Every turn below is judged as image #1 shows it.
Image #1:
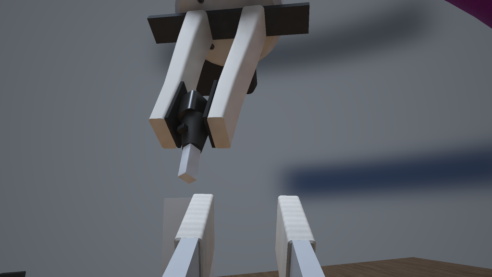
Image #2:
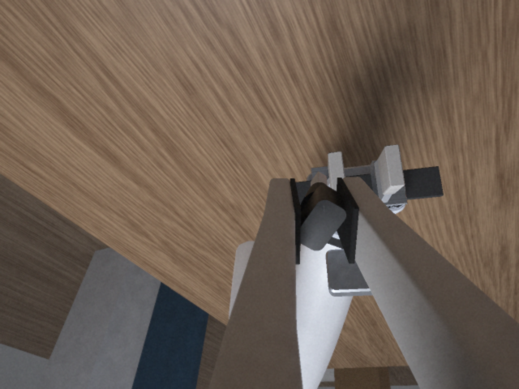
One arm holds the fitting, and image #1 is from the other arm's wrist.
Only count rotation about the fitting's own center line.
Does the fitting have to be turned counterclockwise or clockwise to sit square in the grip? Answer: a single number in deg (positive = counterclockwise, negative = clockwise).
-30
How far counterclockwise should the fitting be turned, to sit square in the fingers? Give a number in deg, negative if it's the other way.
-30
